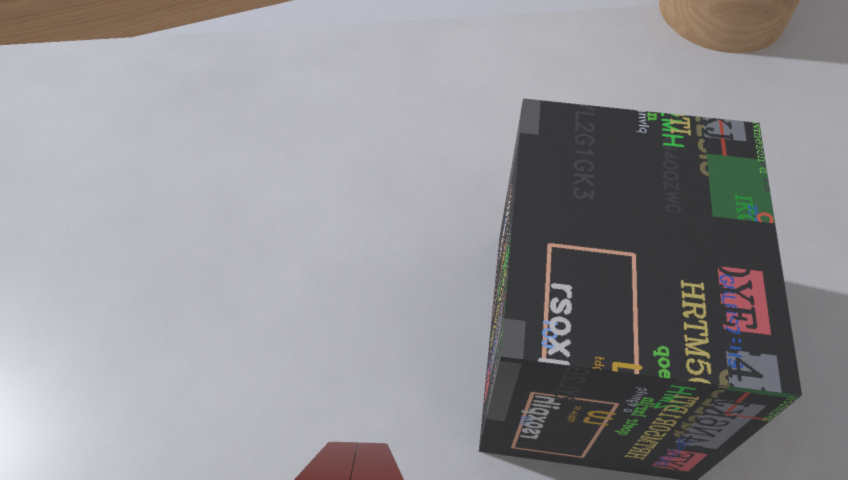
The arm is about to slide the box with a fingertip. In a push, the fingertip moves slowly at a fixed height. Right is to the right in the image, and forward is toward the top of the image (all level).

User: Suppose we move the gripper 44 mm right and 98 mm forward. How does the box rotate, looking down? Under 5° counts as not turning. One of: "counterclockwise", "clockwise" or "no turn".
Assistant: clockwise

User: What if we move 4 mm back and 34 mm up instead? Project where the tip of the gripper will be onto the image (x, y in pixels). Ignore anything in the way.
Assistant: (338, 416)

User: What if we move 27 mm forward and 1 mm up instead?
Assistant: (365, 319)

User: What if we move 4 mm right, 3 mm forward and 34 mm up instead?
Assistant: (368, 363)

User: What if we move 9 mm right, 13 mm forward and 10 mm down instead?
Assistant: (411, 407)

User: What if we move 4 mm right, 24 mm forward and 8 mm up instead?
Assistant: (382, 313)

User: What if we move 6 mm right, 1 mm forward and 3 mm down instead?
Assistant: (395, 457)
